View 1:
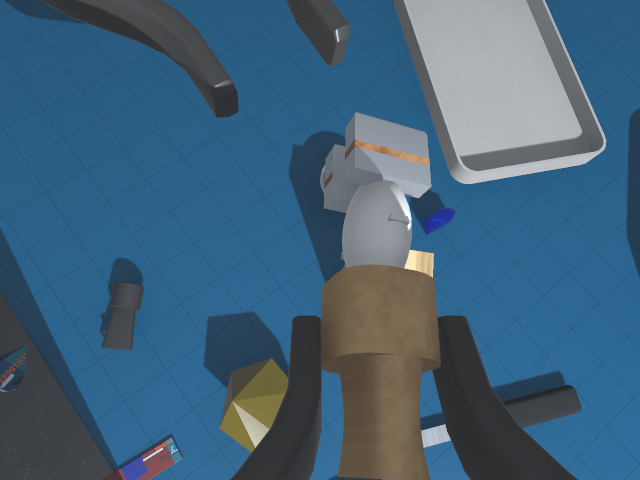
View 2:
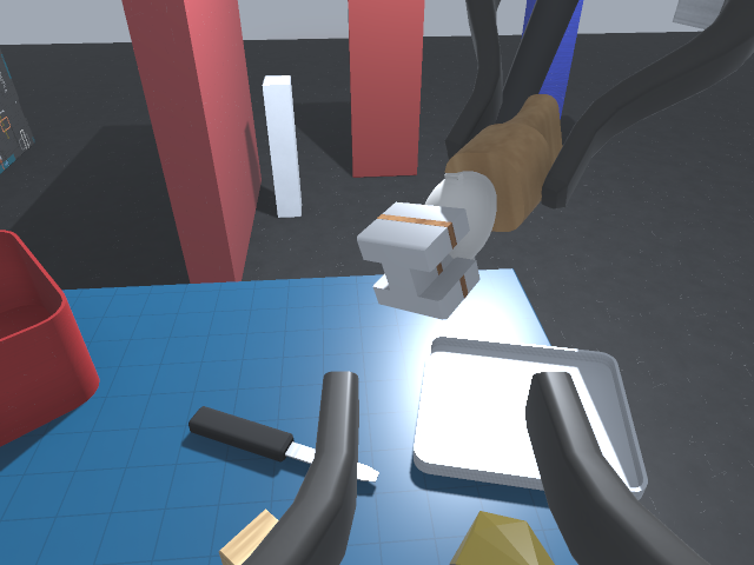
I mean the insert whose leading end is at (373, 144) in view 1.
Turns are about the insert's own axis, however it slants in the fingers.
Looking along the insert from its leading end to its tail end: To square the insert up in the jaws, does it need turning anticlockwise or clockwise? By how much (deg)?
clockwise, 20 degrees

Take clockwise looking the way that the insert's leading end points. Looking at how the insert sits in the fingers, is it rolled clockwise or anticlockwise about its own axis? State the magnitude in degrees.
clockwise, 20 degrees
